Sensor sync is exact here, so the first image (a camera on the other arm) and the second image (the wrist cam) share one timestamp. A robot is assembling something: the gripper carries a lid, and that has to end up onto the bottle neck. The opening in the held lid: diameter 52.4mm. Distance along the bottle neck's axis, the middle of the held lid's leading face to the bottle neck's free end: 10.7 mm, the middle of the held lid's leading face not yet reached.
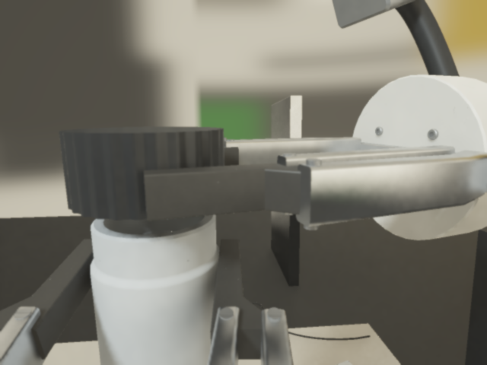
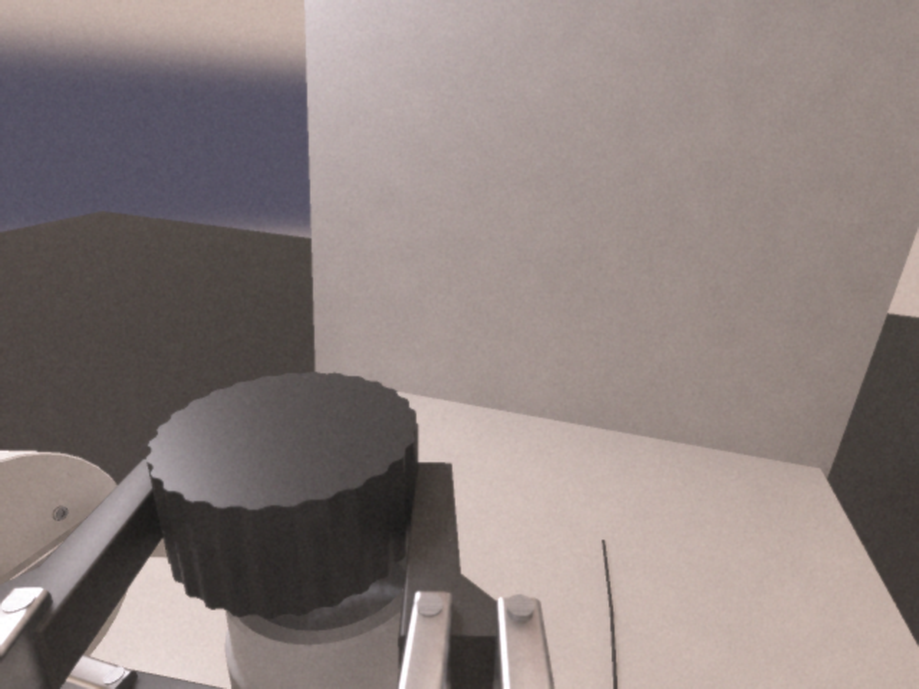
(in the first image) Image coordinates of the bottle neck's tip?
(156, 216)

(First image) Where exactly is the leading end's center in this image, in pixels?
(151, 196)

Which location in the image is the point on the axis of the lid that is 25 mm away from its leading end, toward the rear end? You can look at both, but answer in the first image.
(147, 133)

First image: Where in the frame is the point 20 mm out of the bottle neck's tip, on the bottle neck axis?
(153, 170)

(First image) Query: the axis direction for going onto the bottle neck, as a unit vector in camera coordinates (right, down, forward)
[0.00, 0.98, 0.20]

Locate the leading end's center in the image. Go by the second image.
(299, 521)

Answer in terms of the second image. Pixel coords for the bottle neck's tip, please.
(330, 560)

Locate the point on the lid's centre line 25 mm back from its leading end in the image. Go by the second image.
(290, 432)

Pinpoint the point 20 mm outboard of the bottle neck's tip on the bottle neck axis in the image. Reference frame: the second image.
(323, 494)

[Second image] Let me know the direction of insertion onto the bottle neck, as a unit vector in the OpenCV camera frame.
[-0.01, 0.93, 0.37]

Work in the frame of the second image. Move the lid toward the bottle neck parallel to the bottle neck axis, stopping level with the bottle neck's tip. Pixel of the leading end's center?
(303, 555)

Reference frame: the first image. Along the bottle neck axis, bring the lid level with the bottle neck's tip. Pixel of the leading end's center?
(153, 221)

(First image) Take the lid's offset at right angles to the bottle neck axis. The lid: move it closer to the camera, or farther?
Farther

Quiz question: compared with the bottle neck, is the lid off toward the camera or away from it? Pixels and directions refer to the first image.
Toward it

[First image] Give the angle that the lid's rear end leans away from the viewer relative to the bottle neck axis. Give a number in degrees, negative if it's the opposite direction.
1

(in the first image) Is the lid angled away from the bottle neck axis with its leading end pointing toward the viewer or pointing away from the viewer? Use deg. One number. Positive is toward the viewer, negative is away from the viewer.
1
